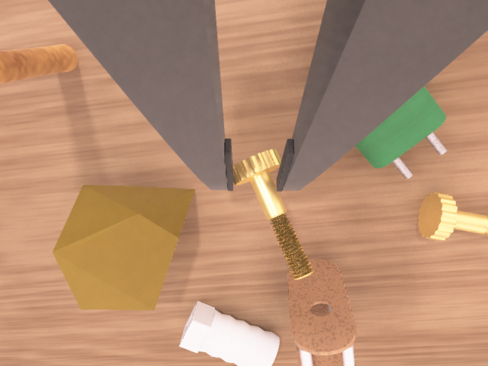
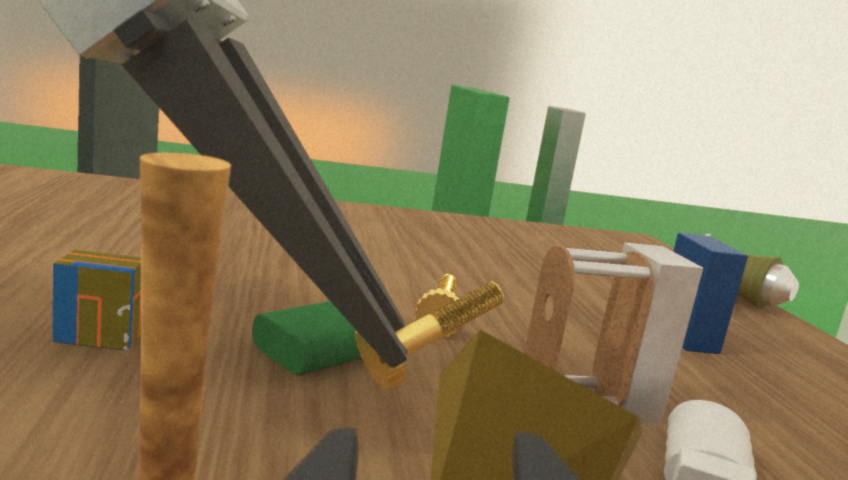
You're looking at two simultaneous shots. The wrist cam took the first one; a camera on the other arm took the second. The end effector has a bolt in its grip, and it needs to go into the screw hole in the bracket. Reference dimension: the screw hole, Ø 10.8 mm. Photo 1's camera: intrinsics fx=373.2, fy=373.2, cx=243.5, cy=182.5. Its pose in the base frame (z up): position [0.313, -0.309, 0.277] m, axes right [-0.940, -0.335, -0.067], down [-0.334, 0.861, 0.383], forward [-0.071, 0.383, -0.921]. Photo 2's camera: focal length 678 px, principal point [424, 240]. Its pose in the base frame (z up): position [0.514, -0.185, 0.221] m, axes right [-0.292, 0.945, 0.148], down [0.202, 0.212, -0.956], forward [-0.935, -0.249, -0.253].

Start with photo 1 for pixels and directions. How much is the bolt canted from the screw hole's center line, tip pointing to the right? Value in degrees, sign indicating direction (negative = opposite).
17
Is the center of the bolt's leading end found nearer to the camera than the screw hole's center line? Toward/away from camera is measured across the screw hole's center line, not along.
yes
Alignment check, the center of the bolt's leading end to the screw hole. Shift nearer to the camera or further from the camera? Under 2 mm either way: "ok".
further
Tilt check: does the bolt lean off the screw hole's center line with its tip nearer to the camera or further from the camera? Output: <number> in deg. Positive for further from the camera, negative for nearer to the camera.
-25
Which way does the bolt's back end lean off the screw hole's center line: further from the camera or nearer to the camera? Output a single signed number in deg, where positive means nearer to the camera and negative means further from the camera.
-25
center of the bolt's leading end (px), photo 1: [303, 275]
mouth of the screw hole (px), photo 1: [320, 308]
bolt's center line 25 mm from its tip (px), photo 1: [280, 223]
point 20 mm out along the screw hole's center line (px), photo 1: [317, 274]
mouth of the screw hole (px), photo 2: [547, 307]
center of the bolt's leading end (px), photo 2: [496, 292]
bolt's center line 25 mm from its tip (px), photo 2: [443, 321]
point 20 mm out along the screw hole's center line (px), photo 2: [501, 304]
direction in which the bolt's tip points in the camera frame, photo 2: [0.83, -0.40, 0.37]
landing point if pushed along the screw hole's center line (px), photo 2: [556, 296]
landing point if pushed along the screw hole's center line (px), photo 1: [309, 320]
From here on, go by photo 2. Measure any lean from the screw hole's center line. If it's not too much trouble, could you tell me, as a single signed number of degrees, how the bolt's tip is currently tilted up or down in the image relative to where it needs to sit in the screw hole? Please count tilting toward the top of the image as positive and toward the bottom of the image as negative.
+29°
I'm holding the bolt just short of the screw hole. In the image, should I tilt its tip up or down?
Down
